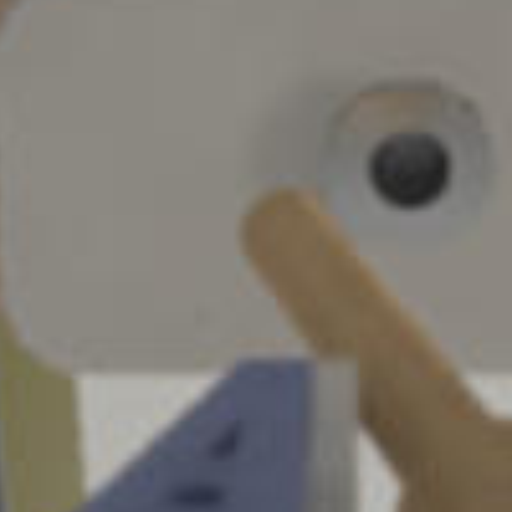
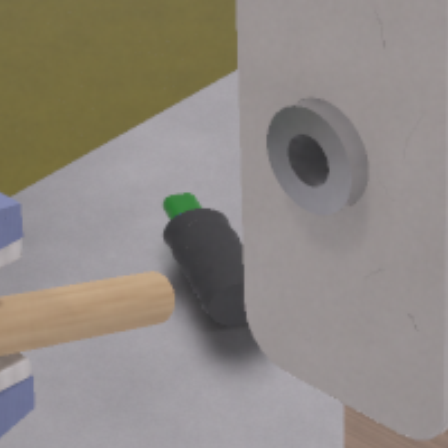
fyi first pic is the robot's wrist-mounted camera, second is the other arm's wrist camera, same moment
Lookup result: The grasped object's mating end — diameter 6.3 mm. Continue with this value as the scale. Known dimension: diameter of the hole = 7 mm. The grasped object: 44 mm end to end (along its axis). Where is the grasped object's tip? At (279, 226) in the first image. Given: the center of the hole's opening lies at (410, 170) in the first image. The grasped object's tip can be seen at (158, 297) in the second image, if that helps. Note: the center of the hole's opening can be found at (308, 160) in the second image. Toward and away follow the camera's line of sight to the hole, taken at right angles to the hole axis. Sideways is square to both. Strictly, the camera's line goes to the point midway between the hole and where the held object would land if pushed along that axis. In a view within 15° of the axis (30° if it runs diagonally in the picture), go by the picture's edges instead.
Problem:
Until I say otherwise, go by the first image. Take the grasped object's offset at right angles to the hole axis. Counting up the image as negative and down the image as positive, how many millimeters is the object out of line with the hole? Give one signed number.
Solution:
-1.7 mm

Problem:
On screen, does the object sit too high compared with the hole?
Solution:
Yes

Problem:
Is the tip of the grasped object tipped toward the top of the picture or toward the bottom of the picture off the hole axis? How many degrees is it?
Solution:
7.7 degrees up

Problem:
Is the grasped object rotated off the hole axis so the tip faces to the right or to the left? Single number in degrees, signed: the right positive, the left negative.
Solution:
-18.5

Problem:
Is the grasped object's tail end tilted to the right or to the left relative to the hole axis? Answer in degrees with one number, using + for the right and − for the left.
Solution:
18.5

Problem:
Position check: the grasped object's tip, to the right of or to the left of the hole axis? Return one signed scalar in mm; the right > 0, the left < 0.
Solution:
-10.0

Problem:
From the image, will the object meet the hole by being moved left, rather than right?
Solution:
No
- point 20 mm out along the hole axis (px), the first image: (418, 231)
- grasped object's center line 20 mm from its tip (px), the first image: (371, 348)
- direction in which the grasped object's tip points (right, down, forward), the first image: [-0.32, -0.39, 0.87]
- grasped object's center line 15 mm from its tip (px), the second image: (78, 311)
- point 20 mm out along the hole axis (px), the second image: (193, 214)
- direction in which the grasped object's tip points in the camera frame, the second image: [0.66, 0.04, 0.75]
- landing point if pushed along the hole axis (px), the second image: (299, 226)
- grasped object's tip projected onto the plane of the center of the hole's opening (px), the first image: (292, 150)

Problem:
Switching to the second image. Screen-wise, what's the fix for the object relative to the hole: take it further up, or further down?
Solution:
Take it further up on the screen.

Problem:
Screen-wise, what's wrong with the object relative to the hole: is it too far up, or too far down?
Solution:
It's too far down on the screen.
